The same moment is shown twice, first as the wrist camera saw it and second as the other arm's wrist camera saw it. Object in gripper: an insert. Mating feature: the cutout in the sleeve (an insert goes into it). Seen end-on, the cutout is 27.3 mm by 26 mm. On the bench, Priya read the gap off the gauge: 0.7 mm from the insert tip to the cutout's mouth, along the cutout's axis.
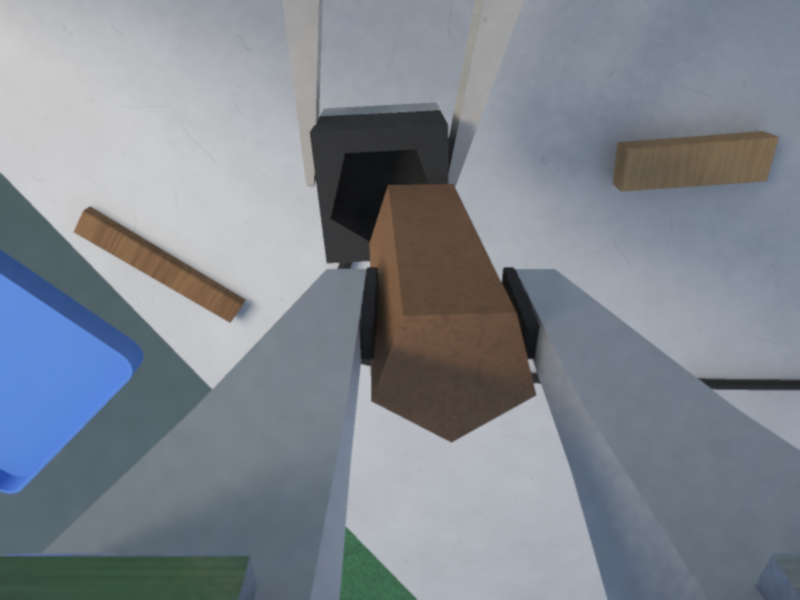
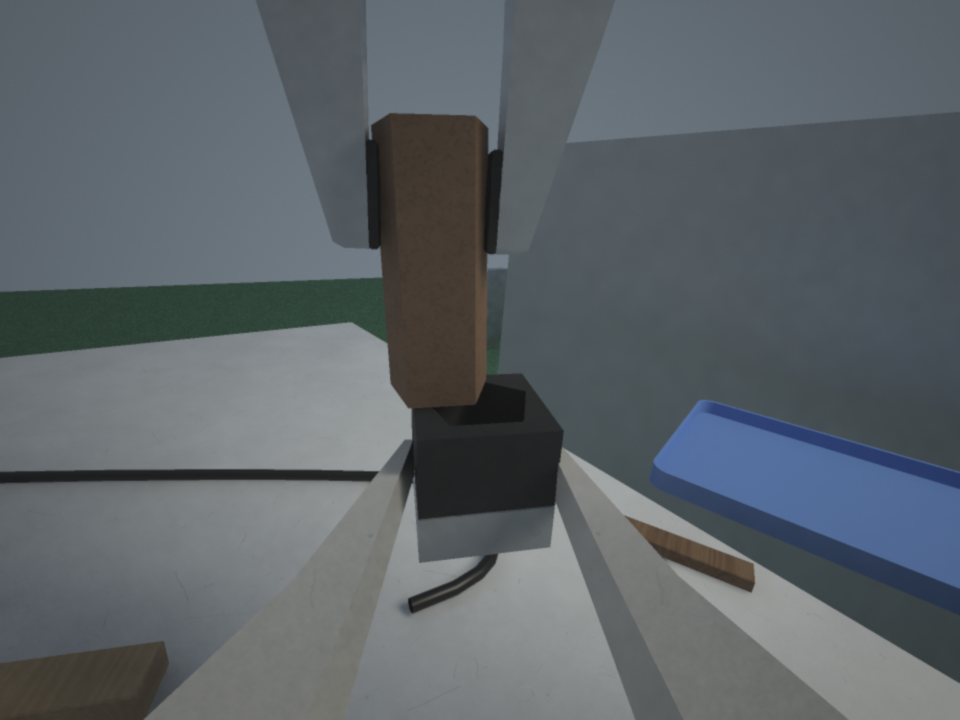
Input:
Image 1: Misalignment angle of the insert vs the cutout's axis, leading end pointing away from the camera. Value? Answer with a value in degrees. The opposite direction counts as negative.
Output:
0
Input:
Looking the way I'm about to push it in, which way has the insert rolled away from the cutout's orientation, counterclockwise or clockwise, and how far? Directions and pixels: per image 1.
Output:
Clockwise, 3°.
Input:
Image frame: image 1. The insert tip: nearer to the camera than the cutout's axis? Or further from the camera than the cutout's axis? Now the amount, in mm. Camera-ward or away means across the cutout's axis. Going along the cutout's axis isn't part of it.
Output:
Further, 7.9 mm
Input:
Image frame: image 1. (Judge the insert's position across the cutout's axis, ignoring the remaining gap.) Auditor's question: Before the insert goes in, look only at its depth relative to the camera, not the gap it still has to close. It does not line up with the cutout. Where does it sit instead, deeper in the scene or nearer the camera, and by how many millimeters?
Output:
Deeper in the scene, 7.9 mm
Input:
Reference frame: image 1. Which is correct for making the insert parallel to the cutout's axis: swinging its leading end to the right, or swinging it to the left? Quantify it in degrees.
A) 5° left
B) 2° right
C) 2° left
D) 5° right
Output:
B
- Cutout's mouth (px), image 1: (383, 198)
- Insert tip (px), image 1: (420, 227)
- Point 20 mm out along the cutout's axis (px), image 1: (383, 229)
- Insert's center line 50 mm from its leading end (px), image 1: (446, 336)
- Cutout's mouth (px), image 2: (478, 401)
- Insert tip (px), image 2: (439, 387)
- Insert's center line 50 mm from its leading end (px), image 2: (433, 179)
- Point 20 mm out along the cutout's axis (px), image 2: (481, 323)
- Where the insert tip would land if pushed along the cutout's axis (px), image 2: (439, 390)
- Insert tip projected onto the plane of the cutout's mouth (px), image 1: (420, 226)
